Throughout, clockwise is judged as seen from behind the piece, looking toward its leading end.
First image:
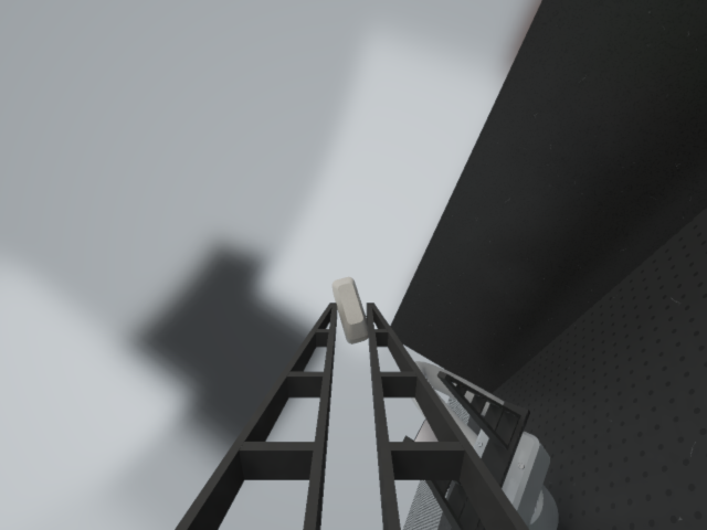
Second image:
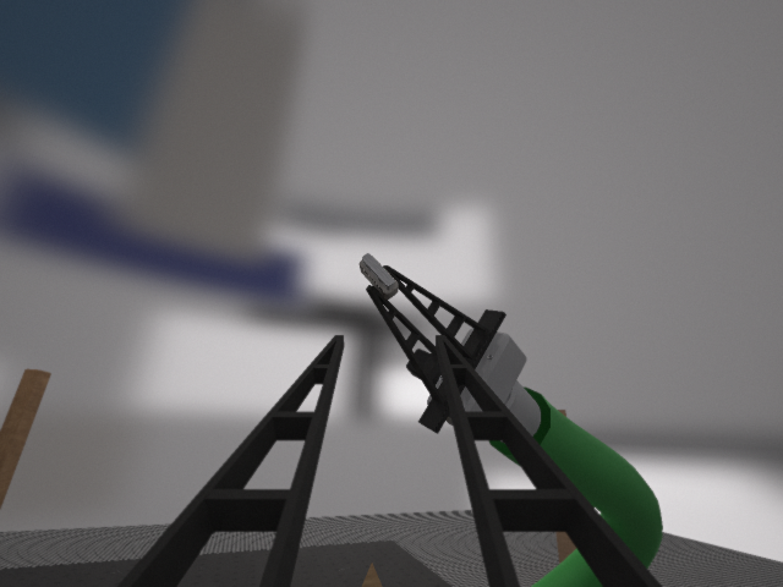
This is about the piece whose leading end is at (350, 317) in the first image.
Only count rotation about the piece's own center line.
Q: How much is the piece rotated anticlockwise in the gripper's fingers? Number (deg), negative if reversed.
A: 16
